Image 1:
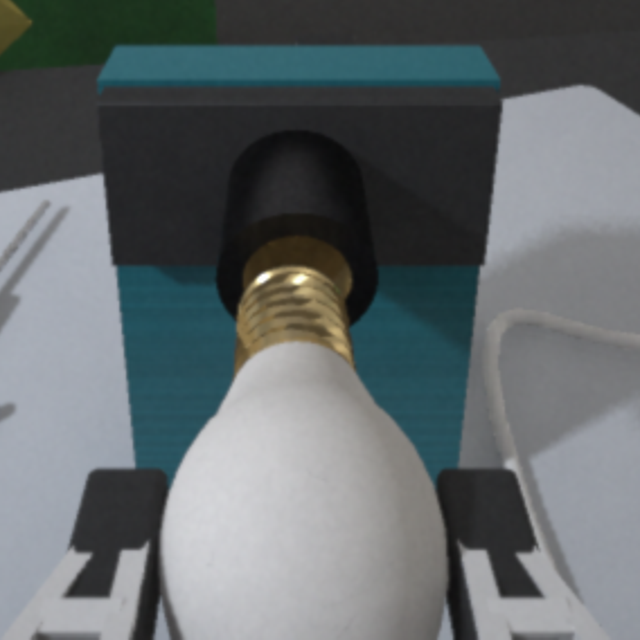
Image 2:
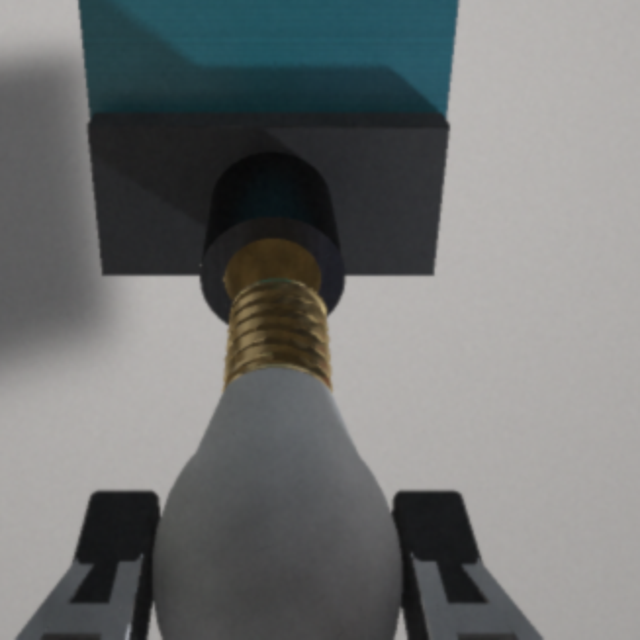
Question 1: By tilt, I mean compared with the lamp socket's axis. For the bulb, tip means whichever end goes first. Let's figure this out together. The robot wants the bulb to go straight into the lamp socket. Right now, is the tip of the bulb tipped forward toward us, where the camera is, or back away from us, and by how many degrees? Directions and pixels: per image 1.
Back away from us, 8 degrees.
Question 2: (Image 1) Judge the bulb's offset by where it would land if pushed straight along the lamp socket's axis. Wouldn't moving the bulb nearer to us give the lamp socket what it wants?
No
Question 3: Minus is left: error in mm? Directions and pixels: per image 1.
-1 mm
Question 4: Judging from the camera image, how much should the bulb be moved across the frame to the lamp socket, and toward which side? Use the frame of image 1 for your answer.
1 mm toward the right
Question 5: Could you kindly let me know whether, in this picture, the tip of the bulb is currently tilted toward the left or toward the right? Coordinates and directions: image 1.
The tip is tilted toward the left.
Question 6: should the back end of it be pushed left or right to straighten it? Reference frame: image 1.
left
